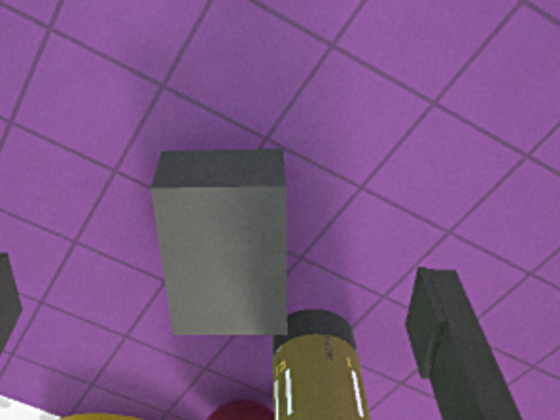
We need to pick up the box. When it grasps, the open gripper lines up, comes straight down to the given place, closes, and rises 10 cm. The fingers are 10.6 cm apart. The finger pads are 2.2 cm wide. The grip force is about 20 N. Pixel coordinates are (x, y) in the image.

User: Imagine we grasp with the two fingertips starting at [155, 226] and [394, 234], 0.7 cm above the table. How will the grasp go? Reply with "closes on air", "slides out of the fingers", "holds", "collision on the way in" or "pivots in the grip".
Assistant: holds
